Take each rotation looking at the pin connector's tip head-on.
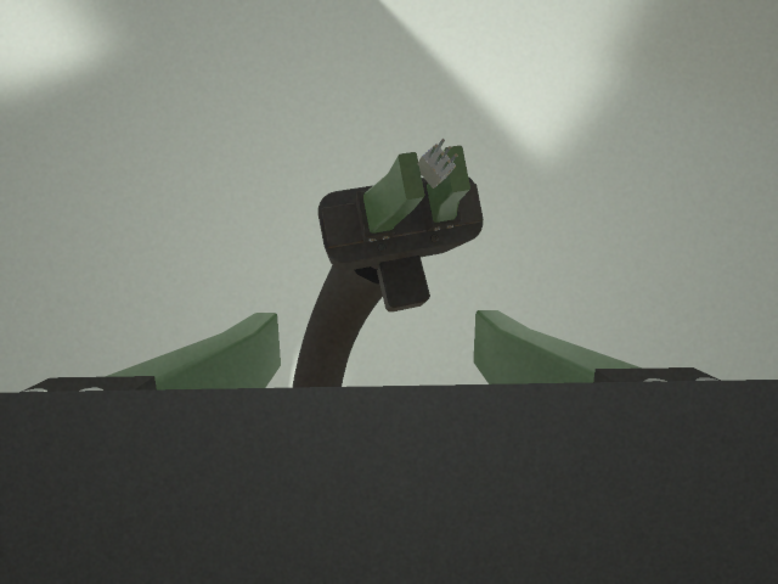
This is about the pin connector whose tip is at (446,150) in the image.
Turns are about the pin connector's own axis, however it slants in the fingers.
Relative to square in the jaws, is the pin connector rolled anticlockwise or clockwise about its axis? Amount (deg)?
31 degrees anticlockwise

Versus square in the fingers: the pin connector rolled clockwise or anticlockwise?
Anticlockwise
